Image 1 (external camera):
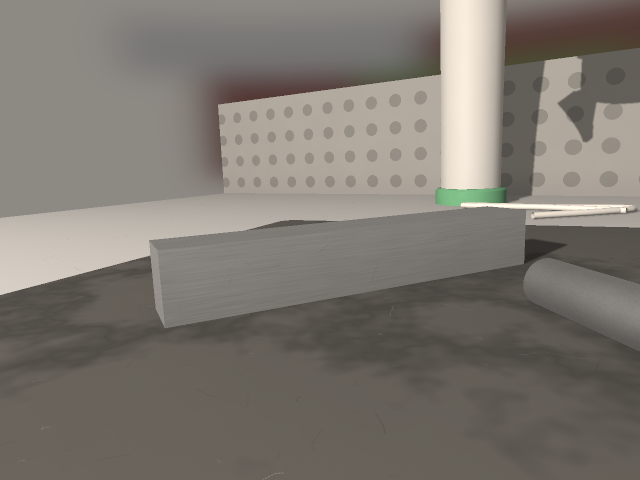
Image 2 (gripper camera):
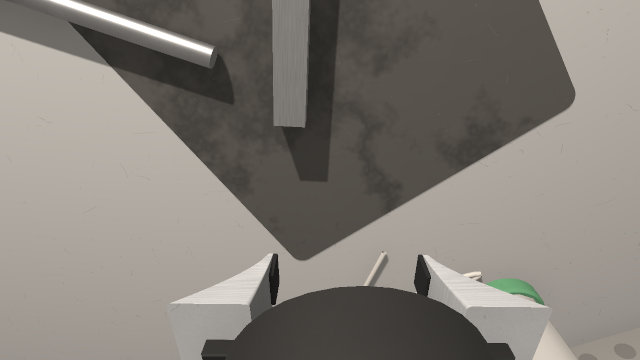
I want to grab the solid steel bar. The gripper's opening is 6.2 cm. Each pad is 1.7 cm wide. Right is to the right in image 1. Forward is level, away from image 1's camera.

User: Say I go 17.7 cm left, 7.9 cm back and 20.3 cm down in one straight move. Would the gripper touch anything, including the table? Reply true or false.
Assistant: true
